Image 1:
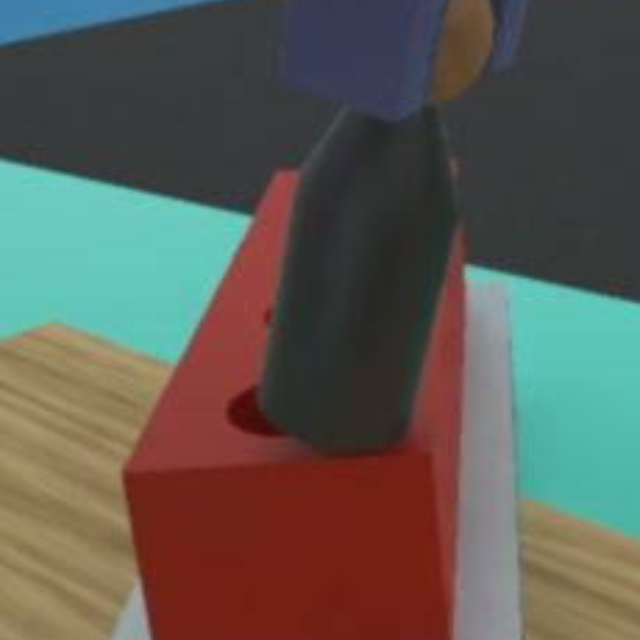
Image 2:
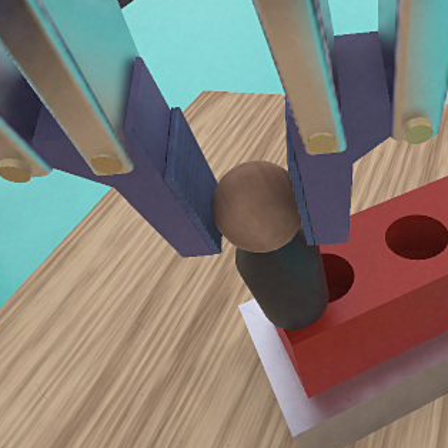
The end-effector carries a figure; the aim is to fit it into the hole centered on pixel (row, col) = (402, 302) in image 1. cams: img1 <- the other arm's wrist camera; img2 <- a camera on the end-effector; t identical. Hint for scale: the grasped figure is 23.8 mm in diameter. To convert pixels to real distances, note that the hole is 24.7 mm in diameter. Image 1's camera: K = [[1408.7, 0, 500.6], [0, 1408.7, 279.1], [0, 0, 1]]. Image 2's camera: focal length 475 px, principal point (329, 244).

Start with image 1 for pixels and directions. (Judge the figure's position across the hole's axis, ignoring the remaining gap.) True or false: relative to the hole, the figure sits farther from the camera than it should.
False
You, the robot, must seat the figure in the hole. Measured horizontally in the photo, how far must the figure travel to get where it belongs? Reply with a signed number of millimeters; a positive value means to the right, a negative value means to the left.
-5 mm
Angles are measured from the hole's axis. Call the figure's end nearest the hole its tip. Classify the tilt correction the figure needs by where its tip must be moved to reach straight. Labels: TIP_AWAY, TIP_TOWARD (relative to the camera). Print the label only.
TIP_TOWARD
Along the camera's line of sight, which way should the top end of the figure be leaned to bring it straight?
Away from the camera
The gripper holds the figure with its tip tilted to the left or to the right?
The tip is tilted to the left.
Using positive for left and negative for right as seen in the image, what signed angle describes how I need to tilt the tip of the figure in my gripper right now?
-16°
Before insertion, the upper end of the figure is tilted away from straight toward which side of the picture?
Right
